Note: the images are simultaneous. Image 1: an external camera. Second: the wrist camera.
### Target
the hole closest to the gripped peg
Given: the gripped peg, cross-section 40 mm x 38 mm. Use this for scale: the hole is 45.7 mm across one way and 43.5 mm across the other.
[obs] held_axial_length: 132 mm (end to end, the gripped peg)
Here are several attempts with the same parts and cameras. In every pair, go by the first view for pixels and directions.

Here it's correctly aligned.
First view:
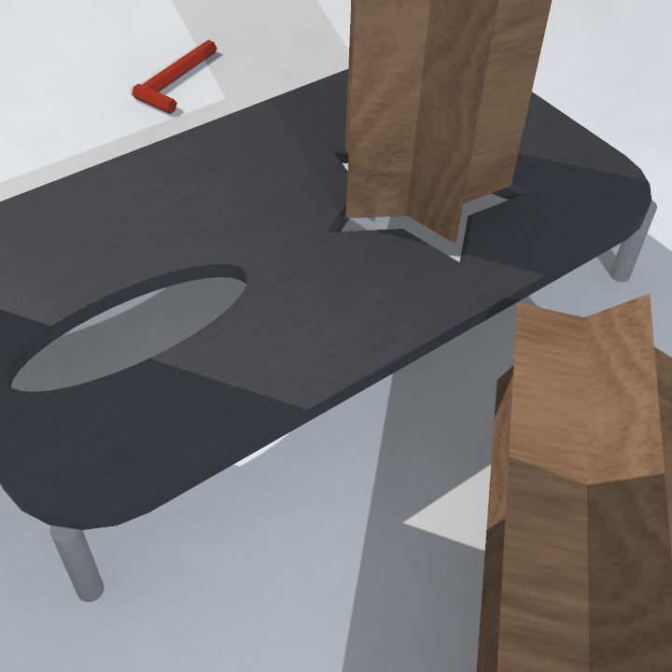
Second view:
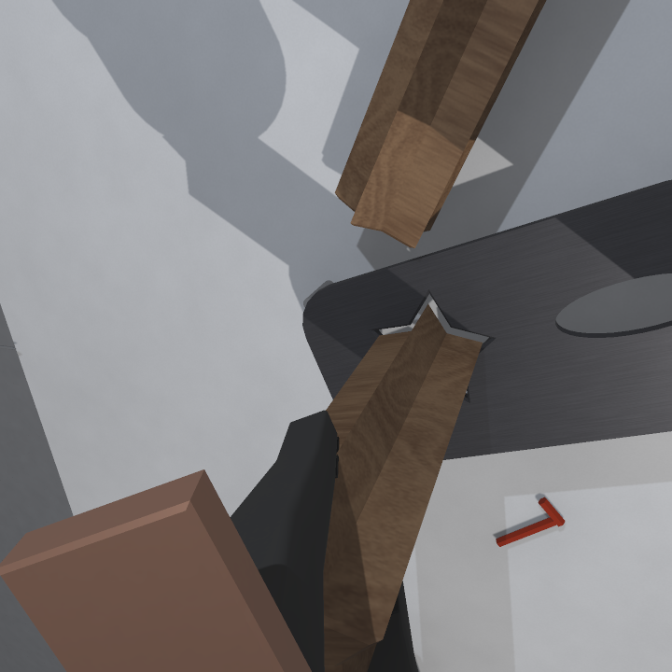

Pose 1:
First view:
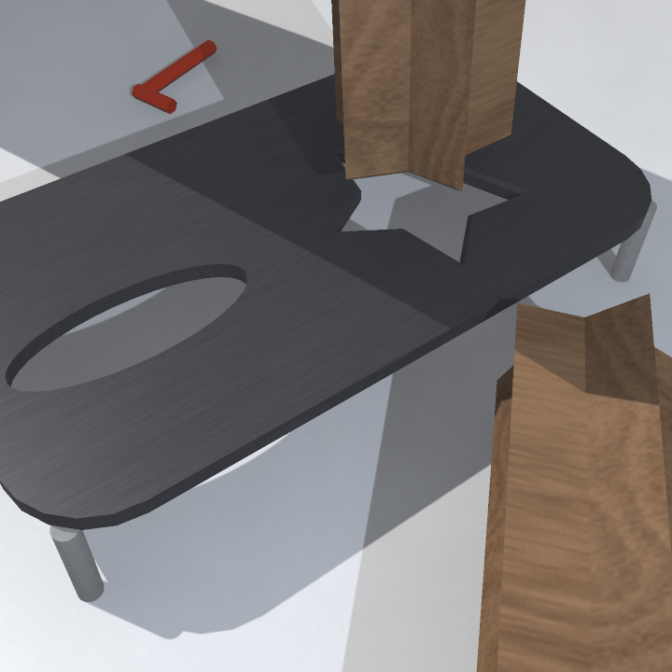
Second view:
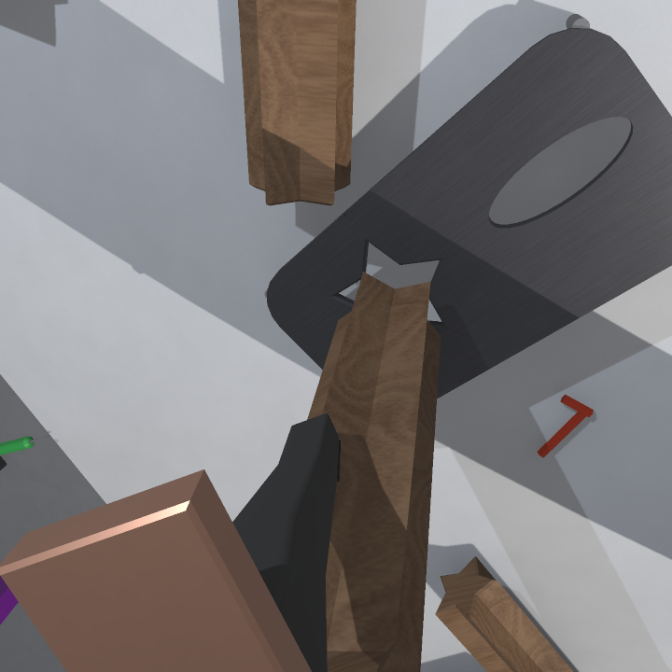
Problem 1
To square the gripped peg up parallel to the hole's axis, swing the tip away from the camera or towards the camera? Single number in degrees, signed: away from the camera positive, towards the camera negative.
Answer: +4
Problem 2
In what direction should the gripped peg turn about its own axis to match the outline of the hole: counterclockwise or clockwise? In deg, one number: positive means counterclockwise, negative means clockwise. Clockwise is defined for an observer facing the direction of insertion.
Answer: -5
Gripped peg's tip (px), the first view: (417, 146)

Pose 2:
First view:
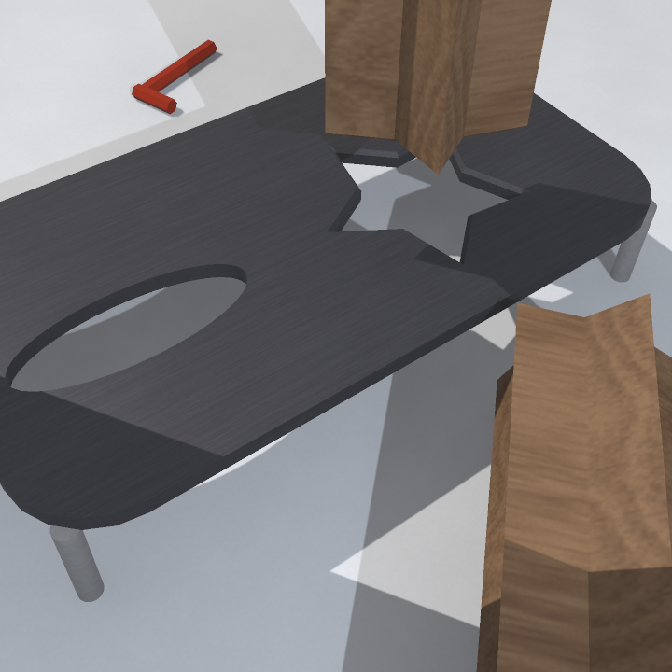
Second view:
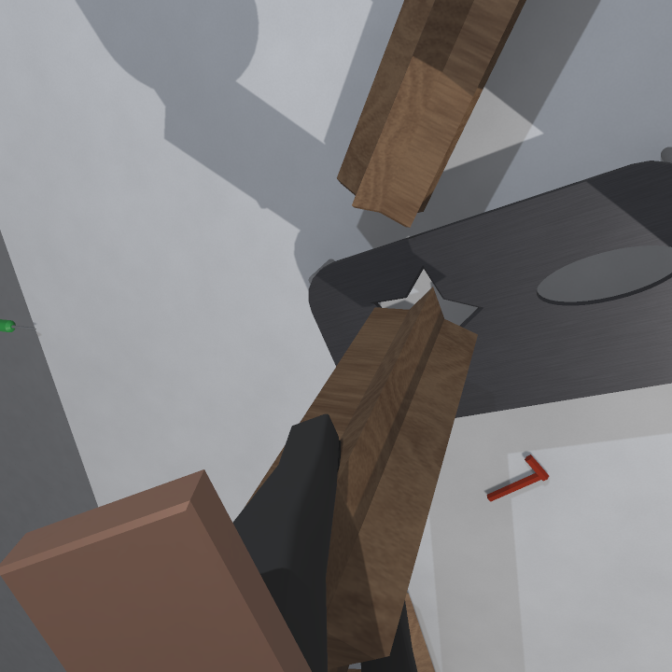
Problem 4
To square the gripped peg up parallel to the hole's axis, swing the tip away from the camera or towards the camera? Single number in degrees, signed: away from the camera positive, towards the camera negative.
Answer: +1
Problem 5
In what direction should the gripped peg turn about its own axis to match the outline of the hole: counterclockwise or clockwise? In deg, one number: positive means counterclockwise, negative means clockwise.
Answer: +14
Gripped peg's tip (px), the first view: (421, 115)

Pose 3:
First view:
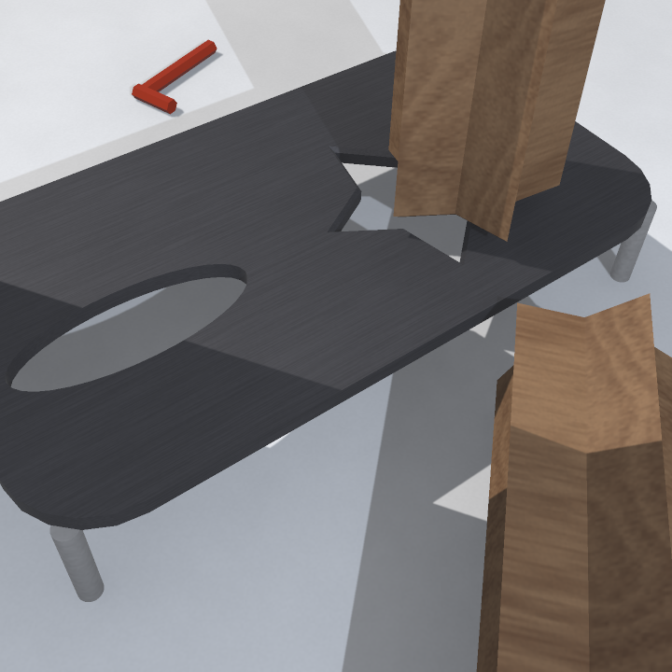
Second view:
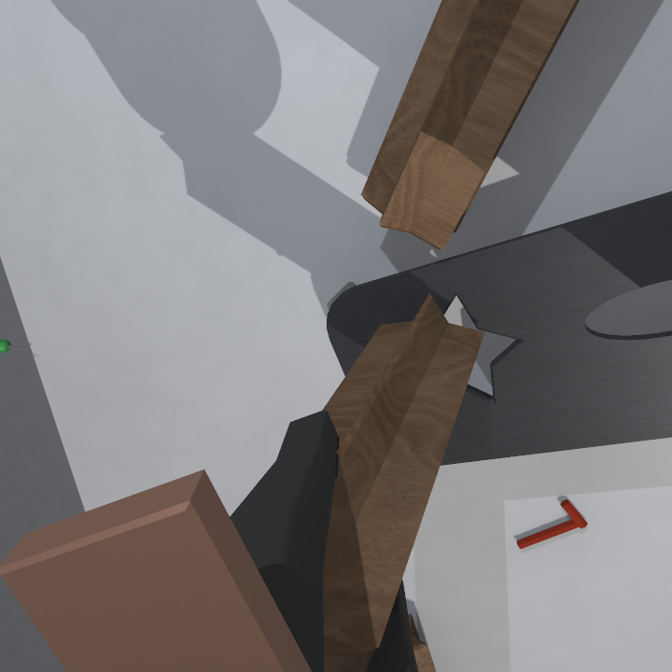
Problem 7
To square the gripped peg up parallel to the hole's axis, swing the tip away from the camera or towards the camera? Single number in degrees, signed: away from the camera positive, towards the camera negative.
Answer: +3
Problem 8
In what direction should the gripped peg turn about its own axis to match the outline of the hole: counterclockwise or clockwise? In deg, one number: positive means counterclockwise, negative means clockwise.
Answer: 0
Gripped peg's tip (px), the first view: (465, 187)
